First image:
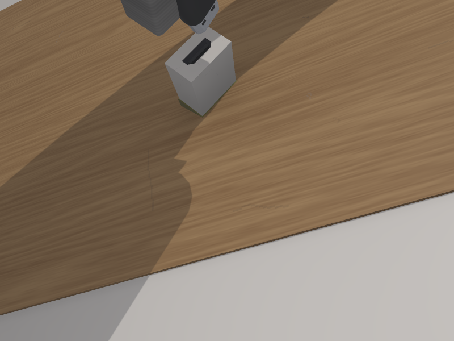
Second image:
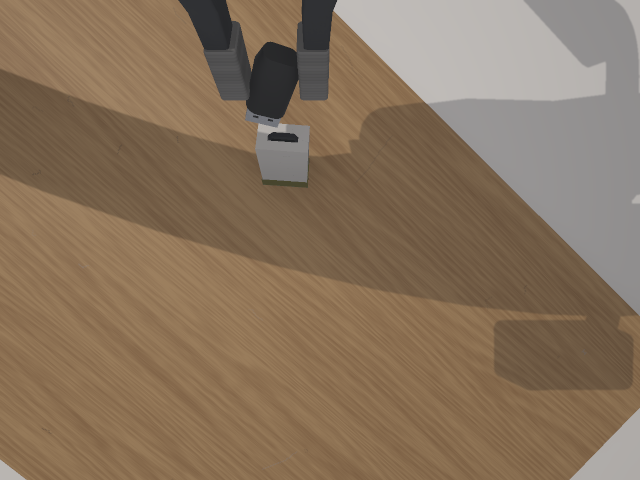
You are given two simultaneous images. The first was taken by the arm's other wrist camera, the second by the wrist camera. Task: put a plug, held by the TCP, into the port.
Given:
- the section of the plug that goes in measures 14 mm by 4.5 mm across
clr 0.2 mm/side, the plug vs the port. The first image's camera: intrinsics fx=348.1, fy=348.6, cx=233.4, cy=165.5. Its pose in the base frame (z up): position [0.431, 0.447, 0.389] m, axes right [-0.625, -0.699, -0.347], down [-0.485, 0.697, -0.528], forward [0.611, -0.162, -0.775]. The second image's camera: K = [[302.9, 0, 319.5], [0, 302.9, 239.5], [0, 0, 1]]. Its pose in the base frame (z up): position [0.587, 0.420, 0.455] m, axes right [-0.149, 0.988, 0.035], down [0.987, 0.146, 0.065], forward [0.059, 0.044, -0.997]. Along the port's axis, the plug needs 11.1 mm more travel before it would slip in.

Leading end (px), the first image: (207, 18)
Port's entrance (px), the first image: (198, 52)
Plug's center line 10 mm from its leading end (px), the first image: (197, 4)
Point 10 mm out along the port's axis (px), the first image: (193, 35)
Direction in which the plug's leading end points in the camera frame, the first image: [0.28, 0.11, 0.95]
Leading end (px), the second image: (261, 120)
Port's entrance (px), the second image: (283, 137)
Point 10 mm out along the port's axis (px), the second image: (281, 122)
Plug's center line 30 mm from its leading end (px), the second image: (277, 68)
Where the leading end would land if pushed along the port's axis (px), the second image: (264, 136)
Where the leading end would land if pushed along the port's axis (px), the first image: (211, 38)
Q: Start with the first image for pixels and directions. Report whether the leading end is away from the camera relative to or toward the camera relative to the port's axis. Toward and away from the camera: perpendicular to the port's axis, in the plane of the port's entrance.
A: Away
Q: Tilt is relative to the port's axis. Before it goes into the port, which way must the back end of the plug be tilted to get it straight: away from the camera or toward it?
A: The back end must be tilted 10° away from the camera.
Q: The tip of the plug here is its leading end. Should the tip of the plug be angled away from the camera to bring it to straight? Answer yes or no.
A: no
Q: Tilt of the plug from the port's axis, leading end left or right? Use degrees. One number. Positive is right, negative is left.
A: +15
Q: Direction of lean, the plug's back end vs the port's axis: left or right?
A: Left
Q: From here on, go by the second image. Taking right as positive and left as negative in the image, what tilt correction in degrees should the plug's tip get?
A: 17°
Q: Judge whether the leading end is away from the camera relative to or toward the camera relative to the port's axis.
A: Away
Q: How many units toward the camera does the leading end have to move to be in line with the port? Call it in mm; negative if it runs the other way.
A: +1.7
